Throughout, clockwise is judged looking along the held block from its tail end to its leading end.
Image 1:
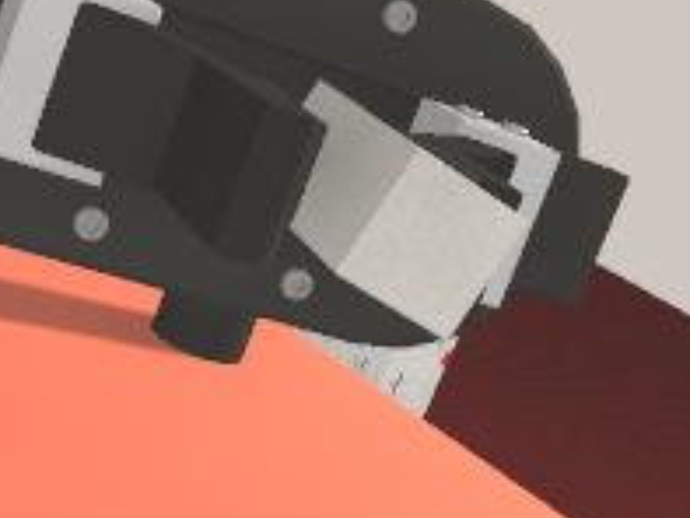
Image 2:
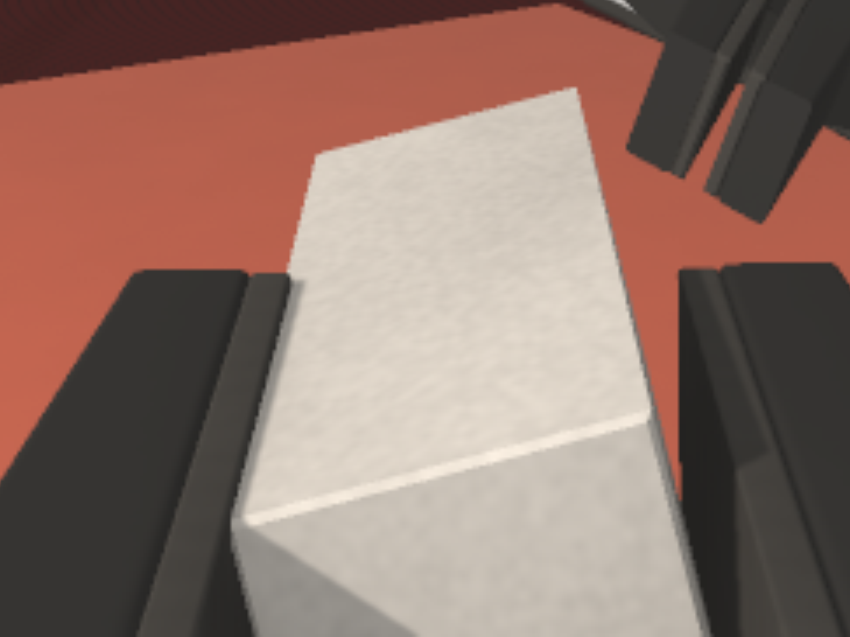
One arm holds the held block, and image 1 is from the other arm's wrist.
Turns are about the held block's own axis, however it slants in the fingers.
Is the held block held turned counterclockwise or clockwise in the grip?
Counterclockwise
